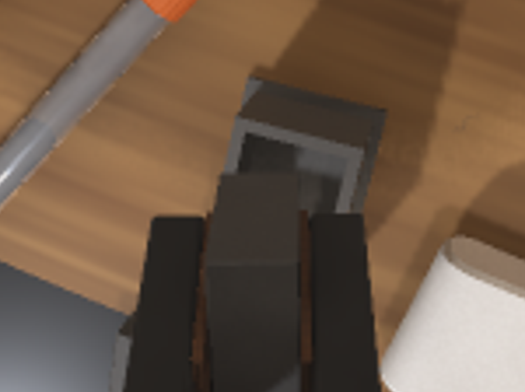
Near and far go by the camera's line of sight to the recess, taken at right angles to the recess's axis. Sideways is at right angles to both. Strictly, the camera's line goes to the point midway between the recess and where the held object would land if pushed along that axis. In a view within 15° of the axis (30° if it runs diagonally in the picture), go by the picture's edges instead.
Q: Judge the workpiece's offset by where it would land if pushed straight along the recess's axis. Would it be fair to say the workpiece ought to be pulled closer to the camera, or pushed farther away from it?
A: pushed

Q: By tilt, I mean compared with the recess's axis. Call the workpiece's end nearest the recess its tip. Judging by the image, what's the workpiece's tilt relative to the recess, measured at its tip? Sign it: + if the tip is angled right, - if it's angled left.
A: -9°

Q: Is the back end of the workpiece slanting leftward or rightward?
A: It slants rightward.

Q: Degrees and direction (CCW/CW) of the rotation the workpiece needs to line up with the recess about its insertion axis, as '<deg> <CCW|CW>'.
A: 14 CW

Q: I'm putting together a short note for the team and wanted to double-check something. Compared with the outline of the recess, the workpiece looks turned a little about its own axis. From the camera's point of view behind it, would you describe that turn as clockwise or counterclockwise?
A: Counterclockwise
